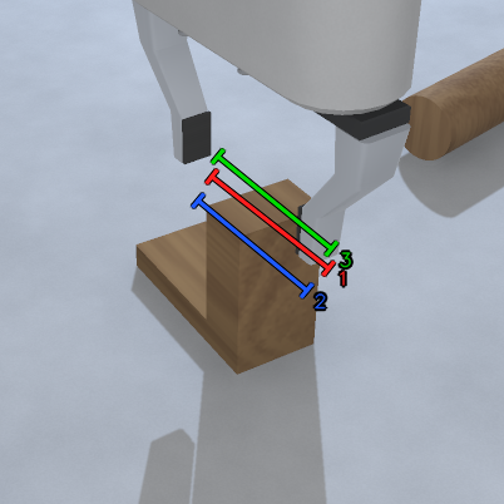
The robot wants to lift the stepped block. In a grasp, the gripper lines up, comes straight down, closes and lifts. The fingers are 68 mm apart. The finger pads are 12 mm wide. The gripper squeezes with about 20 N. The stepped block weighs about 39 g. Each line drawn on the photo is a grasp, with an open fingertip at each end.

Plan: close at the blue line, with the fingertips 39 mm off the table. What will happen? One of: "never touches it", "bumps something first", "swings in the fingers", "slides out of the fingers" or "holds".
holds
